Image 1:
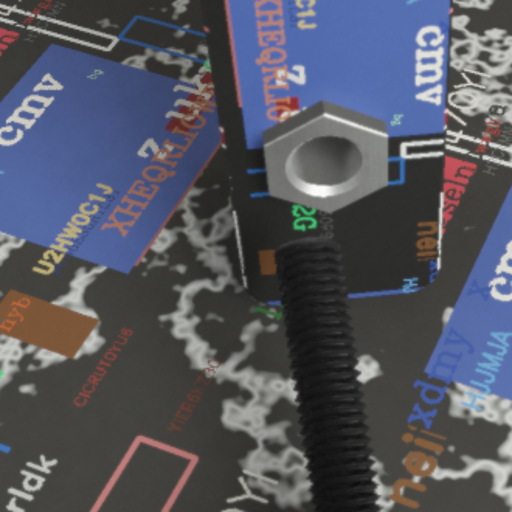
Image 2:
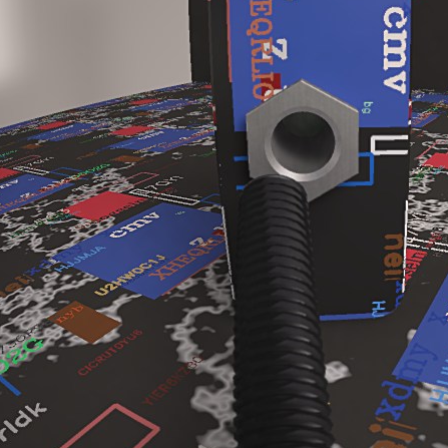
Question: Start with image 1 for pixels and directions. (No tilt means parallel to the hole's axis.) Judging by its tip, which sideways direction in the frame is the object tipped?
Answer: Left
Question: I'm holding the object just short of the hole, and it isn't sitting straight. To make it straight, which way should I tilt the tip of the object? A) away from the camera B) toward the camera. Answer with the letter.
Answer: A
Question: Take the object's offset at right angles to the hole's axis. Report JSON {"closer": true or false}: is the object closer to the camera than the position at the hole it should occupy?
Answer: {"closer": false}
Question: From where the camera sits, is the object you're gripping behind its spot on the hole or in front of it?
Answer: Behind
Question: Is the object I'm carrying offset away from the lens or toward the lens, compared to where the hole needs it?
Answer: It's offset away from the lens.
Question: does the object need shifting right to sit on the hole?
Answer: yes
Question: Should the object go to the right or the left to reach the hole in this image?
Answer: The right
